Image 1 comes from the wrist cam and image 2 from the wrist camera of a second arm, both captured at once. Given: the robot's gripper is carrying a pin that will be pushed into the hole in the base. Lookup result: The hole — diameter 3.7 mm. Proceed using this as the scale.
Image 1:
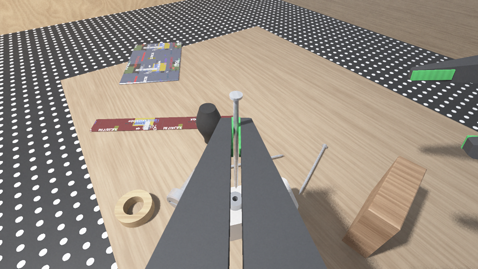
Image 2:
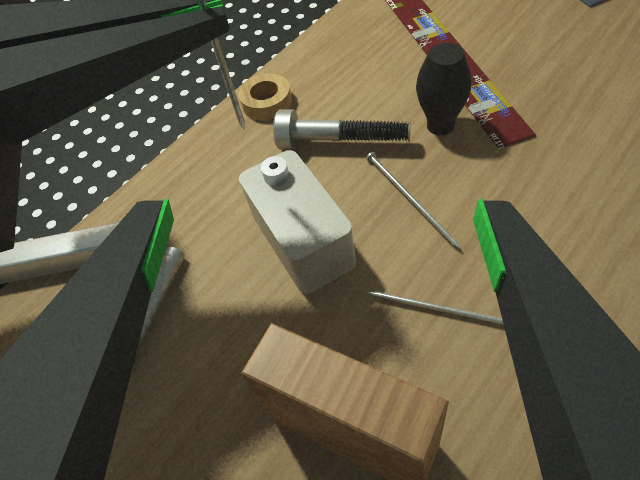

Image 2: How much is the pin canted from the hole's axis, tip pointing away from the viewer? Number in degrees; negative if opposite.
0
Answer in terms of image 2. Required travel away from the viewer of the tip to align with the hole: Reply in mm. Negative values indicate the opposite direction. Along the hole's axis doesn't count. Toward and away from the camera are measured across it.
1
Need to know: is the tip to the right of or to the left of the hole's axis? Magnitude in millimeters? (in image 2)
Left, 7 mm
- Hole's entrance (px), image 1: [235, 198]
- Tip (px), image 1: [236, 188]
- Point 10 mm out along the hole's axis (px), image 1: [235, 190]
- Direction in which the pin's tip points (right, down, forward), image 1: [0.00, 0.71, 0.70]
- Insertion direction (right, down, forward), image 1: [0.00, 0.71, 0.70]
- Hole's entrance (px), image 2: [273, 165]
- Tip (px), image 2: [244, 129]
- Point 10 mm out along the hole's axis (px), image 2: [268, 148]
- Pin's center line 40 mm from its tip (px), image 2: [211, 32]
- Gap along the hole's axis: 23 mm
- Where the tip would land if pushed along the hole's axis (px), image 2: [258, 171]
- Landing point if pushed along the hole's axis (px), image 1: [236, 207]
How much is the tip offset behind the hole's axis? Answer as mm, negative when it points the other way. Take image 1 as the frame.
-7
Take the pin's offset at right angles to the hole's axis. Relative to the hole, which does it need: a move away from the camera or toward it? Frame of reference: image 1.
away
